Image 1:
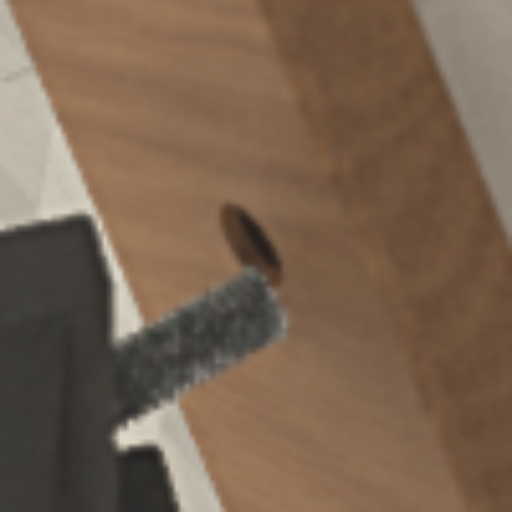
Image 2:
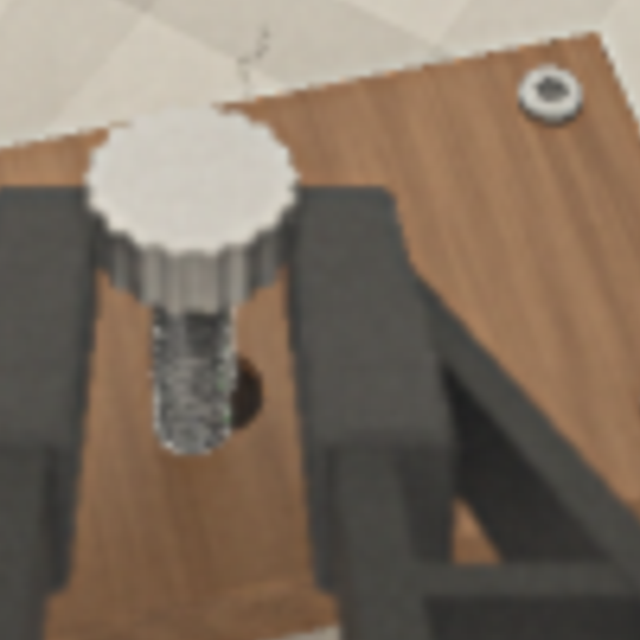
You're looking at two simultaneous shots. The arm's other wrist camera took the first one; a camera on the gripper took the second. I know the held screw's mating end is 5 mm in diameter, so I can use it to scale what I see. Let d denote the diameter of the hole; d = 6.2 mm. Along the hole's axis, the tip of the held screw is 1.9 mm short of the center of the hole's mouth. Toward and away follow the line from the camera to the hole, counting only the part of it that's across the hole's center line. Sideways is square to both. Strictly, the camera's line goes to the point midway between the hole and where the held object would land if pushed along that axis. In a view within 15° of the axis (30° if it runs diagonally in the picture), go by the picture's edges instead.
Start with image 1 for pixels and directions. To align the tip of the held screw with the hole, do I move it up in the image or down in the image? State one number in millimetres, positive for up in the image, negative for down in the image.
3.4
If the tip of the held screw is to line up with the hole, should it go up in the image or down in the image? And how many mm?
Up, 3.4 mm
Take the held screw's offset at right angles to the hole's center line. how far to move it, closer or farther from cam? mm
farther, 1.7 mm
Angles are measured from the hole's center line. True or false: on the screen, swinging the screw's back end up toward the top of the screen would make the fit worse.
True
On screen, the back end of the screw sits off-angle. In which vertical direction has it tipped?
Up
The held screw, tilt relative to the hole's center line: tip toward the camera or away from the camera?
Toward
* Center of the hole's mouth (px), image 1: [250, 245]
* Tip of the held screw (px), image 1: [268, 301]
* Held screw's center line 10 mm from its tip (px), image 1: [134, 376]
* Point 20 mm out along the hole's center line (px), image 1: [8, 426]
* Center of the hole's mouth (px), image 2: [215, 391]
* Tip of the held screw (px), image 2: [192, 426]
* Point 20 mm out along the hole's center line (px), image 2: [212, 209]
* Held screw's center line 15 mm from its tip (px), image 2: [191, 254]
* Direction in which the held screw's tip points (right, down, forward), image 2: [0.00, 0.81, 0.58]
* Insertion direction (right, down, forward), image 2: [0.02, 0.70, 0.72]
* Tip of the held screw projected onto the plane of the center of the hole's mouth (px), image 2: [192, 441]
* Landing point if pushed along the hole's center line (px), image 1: [290, 284]
